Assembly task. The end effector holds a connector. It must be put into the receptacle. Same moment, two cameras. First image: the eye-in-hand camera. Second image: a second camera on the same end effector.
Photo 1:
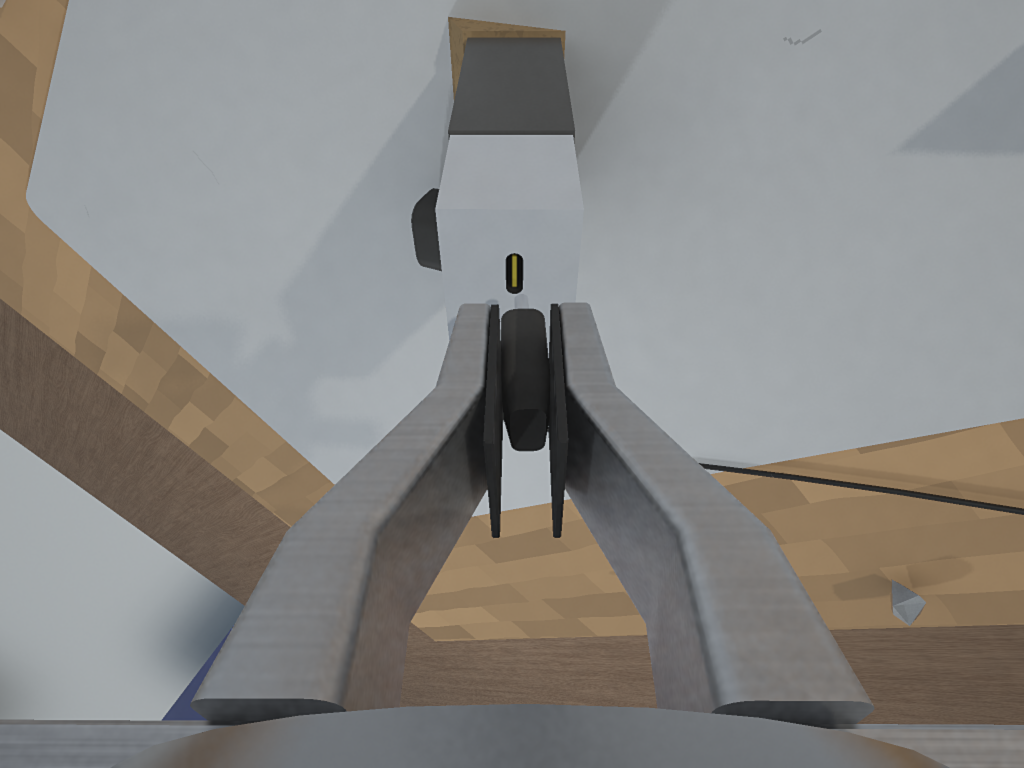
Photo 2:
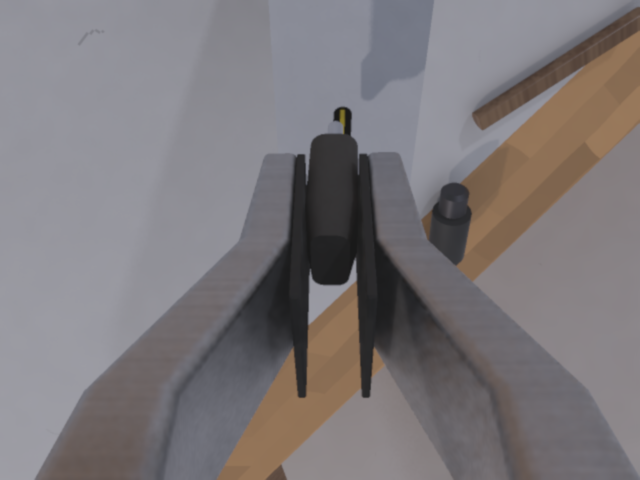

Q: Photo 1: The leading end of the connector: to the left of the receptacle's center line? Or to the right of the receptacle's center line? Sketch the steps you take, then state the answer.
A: Tip at [521, 311], receptacle at [514, 274]
Gap along the axis ≈ 7.6 mm
Pushed straight in, it lands at [521, 286]
Its miss has a component of 7.0 px to the right
Scale that way ≈ 5.37 px/mm
Offset = 7.0 / 5.37 = 1.3 mm
Answer: right

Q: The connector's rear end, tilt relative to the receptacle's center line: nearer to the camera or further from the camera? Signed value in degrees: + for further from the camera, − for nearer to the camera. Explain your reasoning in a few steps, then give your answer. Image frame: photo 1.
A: If it were straight, the connector would be seen about 38° from end-on
It's seen about 39° from end-on
Its rear end leans 39 - 38 = 1° further from the camera, so its tip points nearer to the camera
Answer: 1

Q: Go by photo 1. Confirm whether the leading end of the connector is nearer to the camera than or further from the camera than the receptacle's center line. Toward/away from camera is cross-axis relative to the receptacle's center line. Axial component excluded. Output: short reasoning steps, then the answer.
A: Photo 1: tip at [521, 311], receptacle at [514, 274]
Photo 2: tip at [335, 141], receptacle at [342, 128]
Let g be the gap along the axis, d the offset away from photo 1's camera, and s the offset to the right in photo 1
s ≈ 1.3 mm
In photo 1 it looks 6.6 mm out along the axis: 0.57 g + 0.82 d - 0.01 s = 6.6
In photo 2 it looks 2.1 mm out along the axis: 0.58 g - 0.81 d - 0.04 s = 2.1
Solving: g = 7.6 mm, d = 2.8 mm
Answer: further

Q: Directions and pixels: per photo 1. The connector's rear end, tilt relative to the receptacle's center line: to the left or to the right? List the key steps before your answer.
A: Tip at [521, 311]
20 mm back along its center line: [526, 393]
If it were straight, that would be at [521, 392]
The difference has a component of 4.4 px to the right
At about 6.43 px/mm, that's 4.4 / 6.43 = 0.7 mm
Its rear end leans asin(0.7 / 20) = 2° that way, so its tip points to the left
Answer: right
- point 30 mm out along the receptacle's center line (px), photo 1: [513, 391]
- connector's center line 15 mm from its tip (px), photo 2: [332, 200]
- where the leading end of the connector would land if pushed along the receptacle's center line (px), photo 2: [335, 115]
